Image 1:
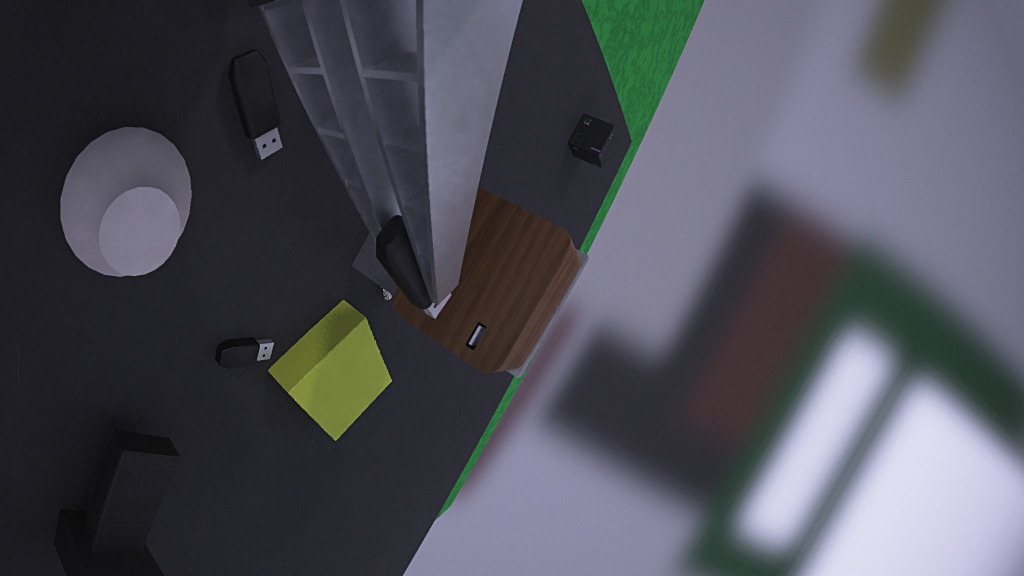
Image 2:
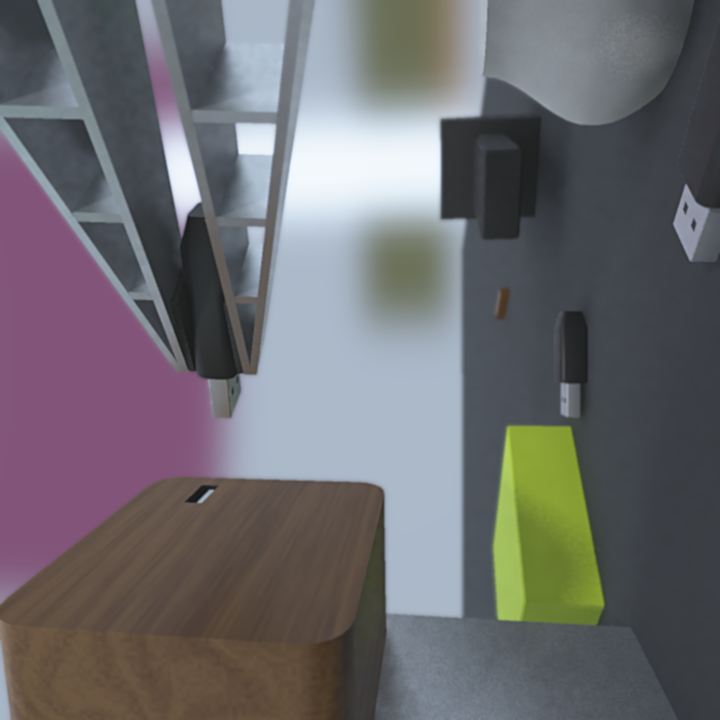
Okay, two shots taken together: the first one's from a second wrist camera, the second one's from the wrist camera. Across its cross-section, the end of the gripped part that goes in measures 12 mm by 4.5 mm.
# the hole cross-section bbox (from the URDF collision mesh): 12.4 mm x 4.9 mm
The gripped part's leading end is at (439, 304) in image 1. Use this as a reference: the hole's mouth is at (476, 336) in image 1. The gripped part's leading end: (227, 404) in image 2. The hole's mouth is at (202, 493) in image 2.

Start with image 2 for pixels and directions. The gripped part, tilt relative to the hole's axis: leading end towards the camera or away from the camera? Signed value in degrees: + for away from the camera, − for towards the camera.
21

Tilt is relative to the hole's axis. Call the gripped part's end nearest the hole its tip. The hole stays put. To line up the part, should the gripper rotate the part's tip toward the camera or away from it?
Rotate the tip 21° toward the camera.

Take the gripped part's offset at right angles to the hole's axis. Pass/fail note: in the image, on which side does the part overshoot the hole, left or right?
Right

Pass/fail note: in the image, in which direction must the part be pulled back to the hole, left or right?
Left

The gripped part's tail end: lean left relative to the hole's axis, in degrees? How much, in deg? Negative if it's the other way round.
3

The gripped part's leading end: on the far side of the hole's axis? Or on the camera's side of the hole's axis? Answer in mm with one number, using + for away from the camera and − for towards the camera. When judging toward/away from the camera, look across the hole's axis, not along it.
-10

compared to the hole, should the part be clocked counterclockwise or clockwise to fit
clockwise

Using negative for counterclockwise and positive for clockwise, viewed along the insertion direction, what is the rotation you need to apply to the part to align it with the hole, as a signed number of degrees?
+5°

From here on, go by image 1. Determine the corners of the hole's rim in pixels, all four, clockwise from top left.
(478, 321), (487, 327), (473, 351), (464, 345)

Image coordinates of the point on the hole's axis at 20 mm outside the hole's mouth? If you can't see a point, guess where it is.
(458, 334)

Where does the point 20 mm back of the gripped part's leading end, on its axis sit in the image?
(422, 278)

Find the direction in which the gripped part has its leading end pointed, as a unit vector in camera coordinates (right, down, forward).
[0.14, 0.49, 0.86]

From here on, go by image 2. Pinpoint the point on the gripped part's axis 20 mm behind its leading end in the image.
(220, 332)

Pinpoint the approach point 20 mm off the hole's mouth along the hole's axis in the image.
(197, 420)

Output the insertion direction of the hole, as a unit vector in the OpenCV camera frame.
[0.02, 0.99, 0.16]

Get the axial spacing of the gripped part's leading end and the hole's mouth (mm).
26

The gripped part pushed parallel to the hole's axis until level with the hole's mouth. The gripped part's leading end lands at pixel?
(233, 505)

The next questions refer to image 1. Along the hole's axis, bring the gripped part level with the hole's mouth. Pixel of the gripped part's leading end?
(464, 311)
